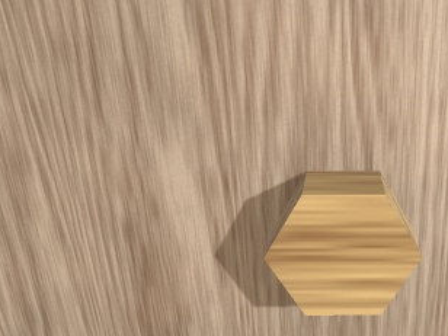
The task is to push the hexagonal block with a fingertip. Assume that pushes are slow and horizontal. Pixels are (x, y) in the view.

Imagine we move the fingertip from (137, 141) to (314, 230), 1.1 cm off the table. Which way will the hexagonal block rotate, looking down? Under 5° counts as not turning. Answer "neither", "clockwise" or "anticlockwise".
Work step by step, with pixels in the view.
In the view, it goes mostly right.
The center of mass is at (343, 241). Projected to the push's height, it's at (343, 246).
The push's line passes through the center of mass.
Pushing right, through the center of mass, slides it with almost no turn.
Answer: neither
